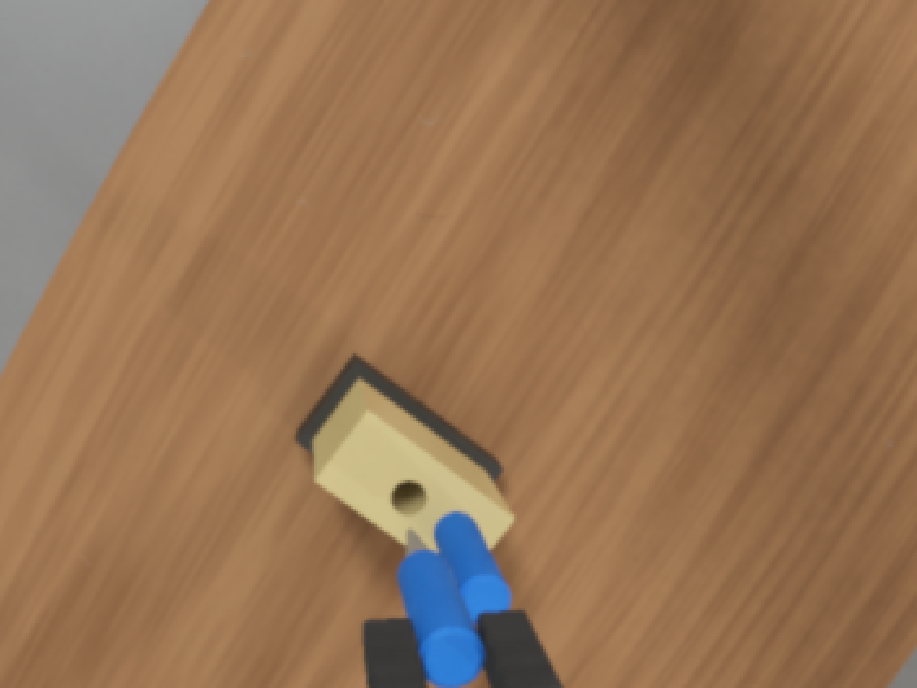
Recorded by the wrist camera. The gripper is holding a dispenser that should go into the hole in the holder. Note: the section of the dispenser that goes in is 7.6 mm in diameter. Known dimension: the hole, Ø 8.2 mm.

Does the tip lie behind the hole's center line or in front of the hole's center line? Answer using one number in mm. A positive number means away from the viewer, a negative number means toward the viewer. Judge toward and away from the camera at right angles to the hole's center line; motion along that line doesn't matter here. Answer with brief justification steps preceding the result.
Tip at (410, 531), hole at (408, 498)
Gap along the axis ≈ 9.4 mm
Pushed straight in, it lands at (406, 519)
Its miss has a component of 19.4 px away from the viewer
Scale that way ≈ 4.23 px/mm
Offset = 19.4 / 4.23 = 4.6 mm
=> 4.6
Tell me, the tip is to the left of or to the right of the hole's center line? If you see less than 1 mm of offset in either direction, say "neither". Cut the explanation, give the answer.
left
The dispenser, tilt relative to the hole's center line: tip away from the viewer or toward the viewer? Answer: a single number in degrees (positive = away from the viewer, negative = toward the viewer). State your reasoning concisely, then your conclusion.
If it were straight, the dispenser would be seen about 18° from end-on
It's seen about 16° from end-on
Its rear end leans 18 - 16 = 2° toward the viewer, so its tip points away from the viewer
=> 2
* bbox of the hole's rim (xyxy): [390, 480, 426, 515]
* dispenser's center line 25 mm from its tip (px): (420, 563)
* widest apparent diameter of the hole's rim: 36 px
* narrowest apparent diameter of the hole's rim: 35 px
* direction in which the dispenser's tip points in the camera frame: [0.00, -0.30, 0.95]
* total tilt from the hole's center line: 2°
